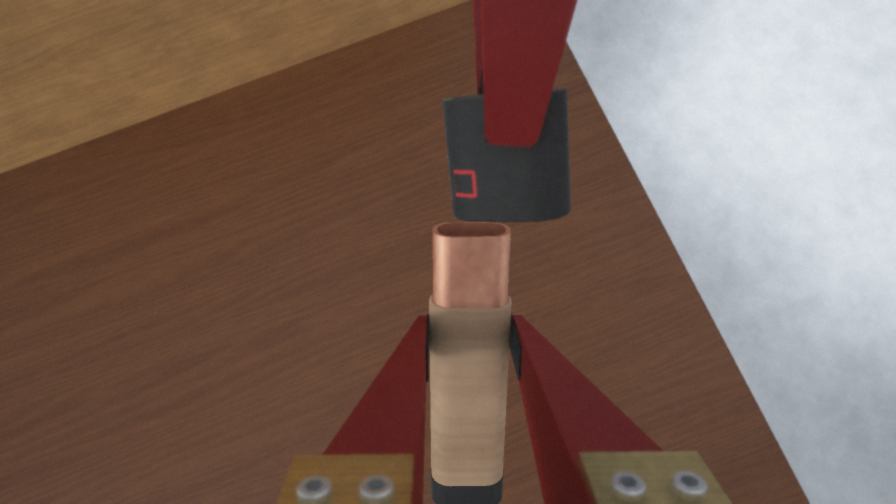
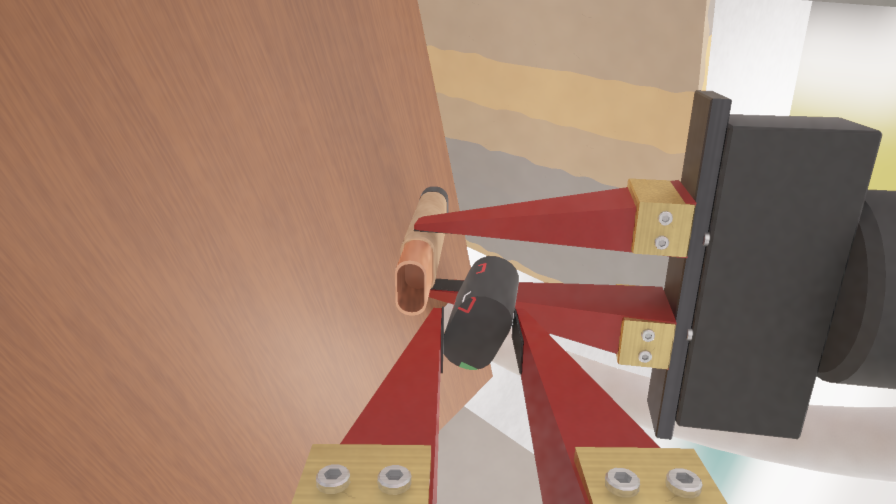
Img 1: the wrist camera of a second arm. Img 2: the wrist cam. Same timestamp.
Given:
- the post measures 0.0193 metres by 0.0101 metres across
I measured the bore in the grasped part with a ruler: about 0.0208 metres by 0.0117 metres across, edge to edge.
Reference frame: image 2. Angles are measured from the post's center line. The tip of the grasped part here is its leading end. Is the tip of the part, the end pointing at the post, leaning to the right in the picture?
Yes
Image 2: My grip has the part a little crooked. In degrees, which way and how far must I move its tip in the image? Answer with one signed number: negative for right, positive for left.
6°
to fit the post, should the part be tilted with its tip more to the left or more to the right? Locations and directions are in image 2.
left
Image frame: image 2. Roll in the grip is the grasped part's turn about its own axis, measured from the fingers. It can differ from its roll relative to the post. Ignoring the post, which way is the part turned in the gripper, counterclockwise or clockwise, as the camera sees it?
It's turned clockwise in the gripper.
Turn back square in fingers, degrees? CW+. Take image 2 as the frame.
-22°
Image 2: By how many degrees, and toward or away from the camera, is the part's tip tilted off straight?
6 degrees, toward the camera.
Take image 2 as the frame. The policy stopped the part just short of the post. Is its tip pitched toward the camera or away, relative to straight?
Its tip is pitched toward the camera.
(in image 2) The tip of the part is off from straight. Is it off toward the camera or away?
toward
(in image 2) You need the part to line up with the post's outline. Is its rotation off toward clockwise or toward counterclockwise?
It's off toward clockwise.
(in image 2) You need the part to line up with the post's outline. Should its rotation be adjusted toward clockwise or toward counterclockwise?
It should be adjusted toward counterclockwise.
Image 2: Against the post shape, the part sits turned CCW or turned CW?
CW
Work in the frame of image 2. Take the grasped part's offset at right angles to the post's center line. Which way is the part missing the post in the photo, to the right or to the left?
It's missing it to the right.
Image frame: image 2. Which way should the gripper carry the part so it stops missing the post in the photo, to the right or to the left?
It should carry it to the left.
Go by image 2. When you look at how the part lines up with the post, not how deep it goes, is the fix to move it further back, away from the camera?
Yes
